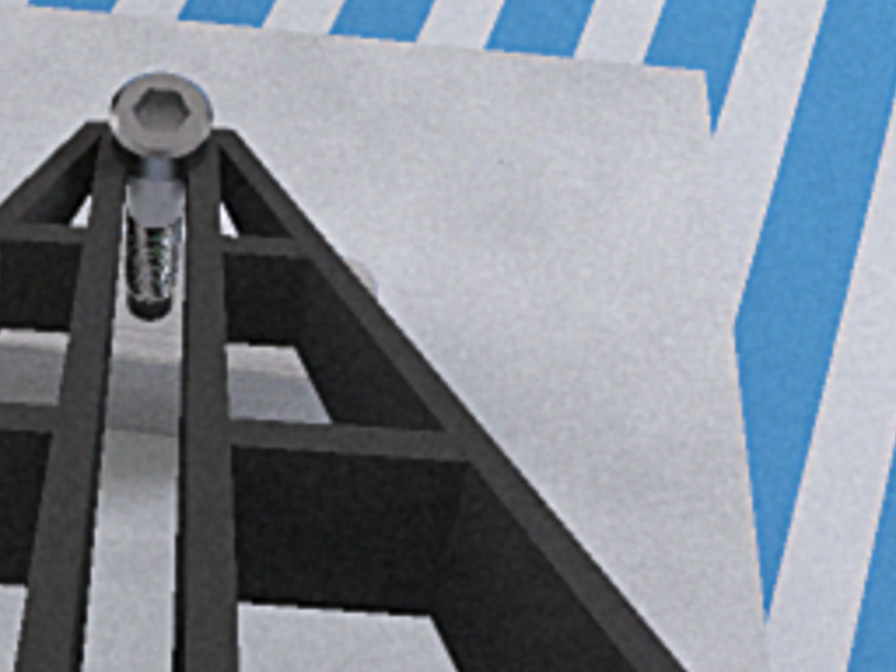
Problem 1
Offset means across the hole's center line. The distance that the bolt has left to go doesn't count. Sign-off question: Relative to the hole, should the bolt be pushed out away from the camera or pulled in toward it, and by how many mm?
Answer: Out away from the camera, 8.9 mm
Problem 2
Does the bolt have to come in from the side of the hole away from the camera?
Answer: No
